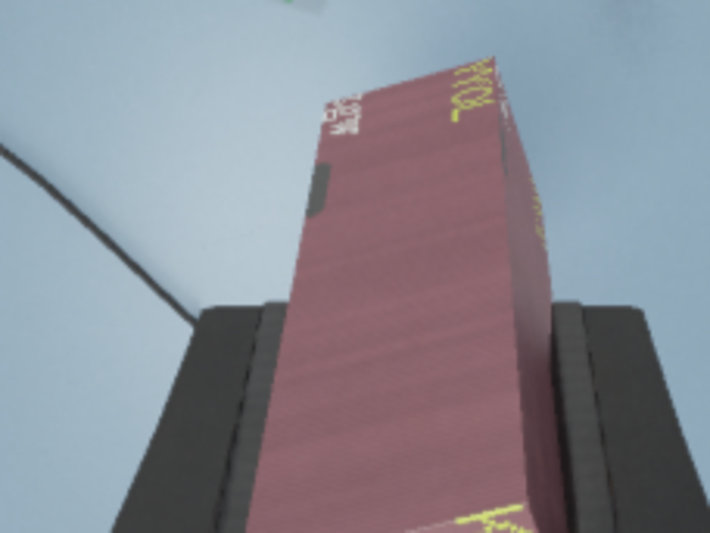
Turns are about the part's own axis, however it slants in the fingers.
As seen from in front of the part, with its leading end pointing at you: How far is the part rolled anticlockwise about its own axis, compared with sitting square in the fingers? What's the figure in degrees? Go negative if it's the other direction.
-17
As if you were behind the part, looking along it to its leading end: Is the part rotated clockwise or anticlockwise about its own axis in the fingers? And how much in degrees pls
17° anticlockwise
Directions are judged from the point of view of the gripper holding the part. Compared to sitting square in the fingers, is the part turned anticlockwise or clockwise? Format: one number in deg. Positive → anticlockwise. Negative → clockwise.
+17
